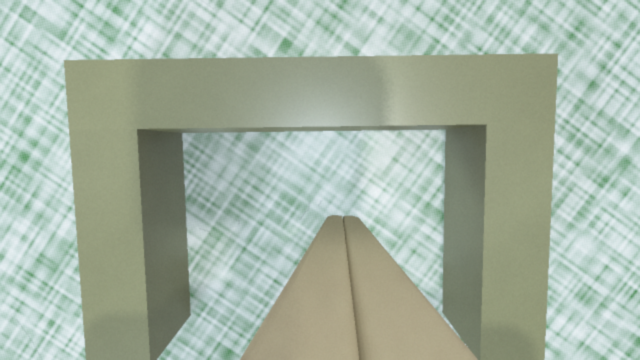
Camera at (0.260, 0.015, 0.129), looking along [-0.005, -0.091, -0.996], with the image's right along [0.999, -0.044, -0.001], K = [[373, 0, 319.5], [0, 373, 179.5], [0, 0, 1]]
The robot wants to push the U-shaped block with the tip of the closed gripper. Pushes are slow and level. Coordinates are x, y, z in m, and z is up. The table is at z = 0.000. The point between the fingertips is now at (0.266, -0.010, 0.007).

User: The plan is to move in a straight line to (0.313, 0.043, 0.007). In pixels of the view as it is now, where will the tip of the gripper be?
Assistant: (485, 48)

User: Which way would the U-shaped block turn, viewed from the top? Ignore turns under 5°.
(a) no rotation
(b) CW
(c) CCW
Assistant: c
